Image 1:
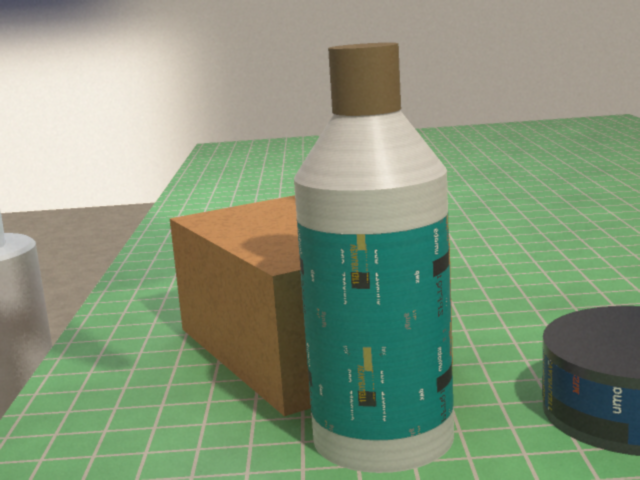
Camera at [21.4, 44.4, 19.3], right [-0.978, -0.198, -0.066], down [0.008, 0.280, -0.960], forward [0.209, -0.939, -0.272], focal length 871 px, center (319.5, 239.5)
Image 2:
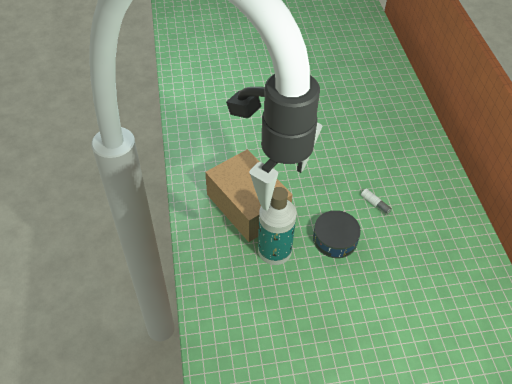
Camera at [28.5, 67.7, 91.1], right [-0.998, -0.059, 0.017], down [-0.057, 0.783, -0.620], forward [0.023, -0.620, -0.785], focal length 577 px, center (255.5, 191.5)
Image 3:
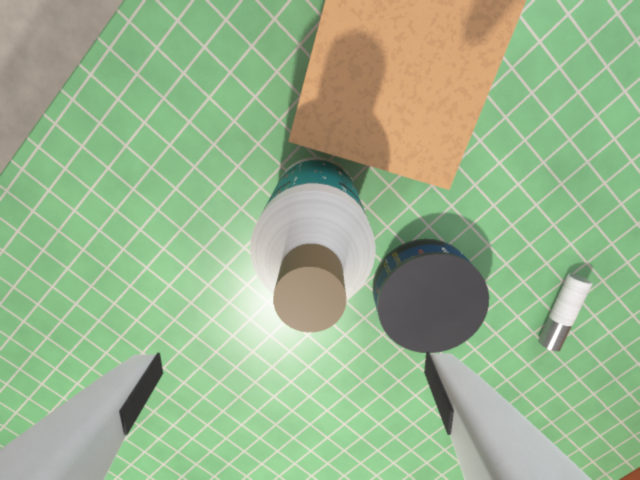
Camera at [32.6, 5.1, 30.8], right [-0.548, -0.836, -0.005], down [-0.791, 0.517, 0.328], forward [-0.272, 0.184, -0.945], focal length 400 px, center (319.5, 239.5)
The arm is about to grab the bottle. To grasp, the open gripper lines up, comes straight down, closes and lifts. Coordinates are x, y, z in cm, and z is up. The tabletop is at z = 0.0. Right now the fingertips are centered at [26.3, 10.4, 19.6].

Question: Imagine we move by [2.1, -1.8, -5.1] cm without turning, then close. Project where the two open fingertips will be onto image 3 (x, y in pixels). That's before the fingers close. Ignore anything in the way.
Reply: [205, 235] and [408, 234]

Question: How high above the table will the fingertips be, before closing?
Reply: 14.5 cm

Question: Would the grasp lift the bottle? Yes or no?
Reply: No

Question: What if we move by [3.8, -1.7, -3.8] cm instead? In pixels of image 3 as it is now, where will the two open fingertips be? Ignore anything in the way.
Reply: [168, 211] and [392, 210]

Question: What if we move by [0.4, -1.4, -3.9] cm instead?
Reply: [217, 281] and [427, 280]

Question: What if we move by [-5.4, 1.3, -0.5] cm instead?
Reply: [231, 469] and [458, 469]

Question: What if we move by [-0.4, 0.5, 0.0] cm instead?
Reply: [158, 376] and [418, 376]

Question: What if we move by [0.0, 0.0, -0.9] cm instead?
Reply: [172, 346] and [419, 345]

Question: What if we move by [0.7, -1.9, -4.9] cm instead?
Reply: [228, 261] and [428, 260]

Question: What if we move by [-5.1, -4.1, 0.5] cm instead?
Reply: [349, 422] and [611, 421]
